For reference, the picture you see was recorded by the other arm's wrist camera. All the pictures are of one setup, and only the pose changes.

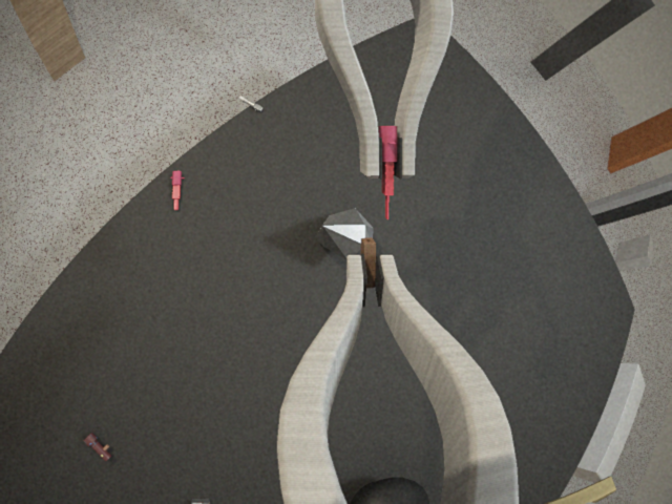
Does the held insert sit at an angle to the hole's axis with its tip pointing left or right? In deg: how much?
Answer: 0°

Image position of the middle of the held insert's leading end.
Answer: (386, 218)

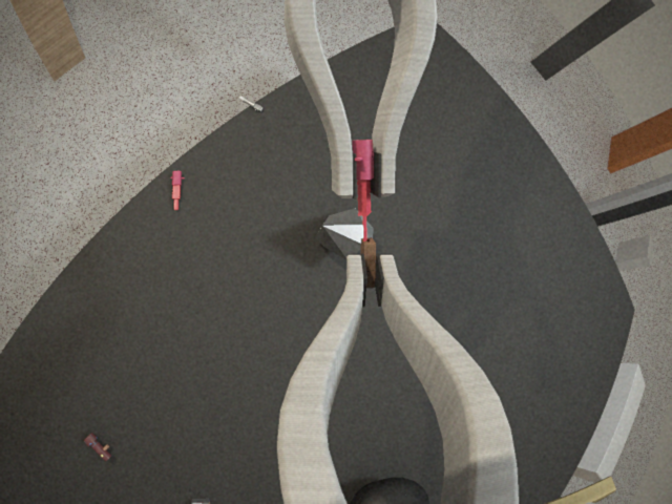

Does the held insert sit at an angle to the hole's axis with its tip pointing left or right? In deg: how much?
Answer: right, 2°

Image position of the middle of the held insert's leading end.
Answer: (365, 240)

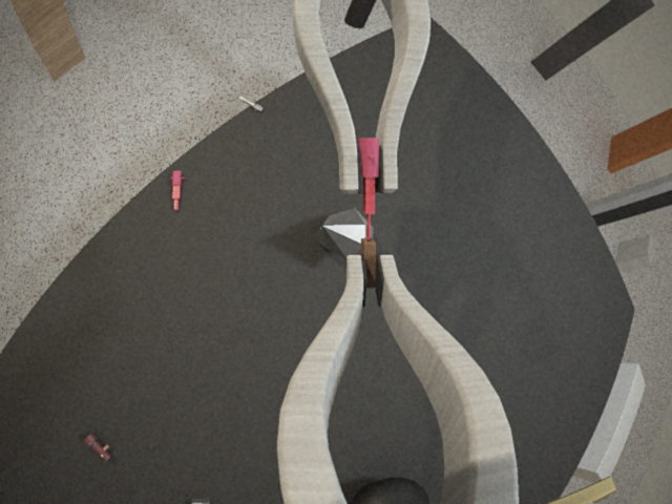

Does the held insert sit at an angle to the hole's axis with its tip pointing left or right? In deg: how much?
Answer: 0°

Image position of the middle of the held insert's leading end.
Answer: (368, 238)
